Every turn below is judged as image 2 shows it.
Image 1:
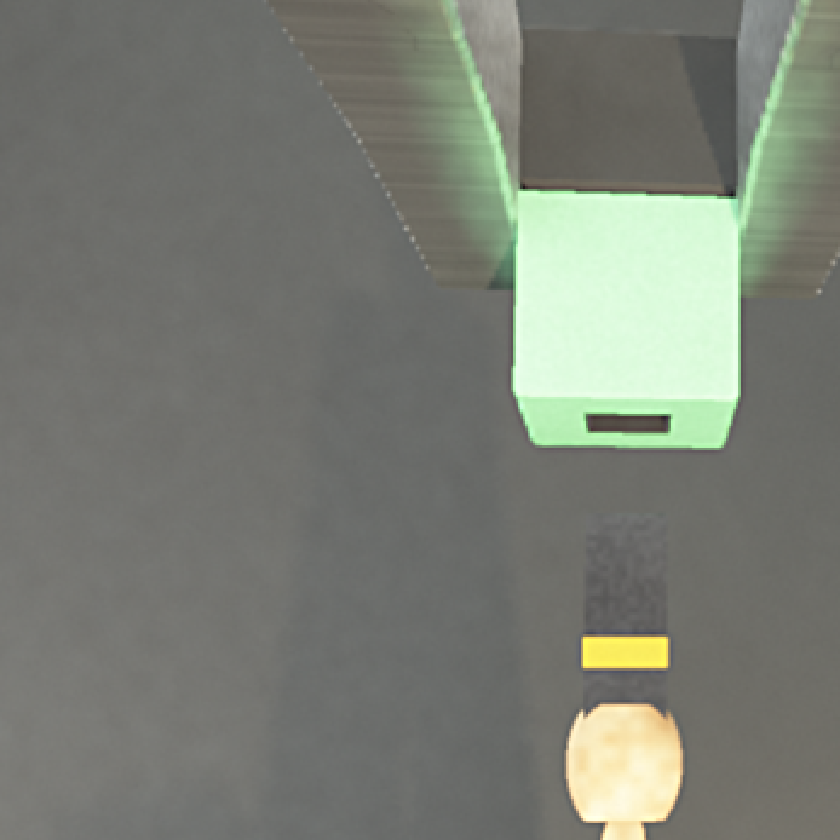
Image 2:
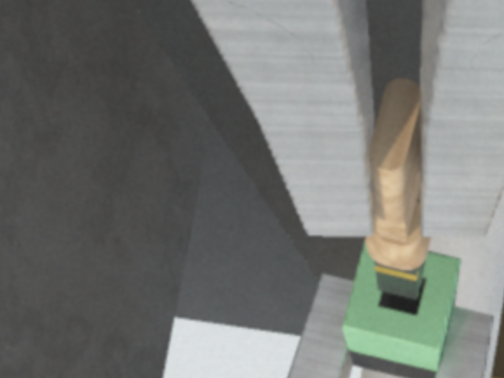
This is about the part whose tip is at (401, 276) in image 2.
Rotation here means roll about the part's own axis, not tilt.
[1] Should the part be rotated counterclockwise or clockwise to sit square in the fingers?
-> Counterclockwise
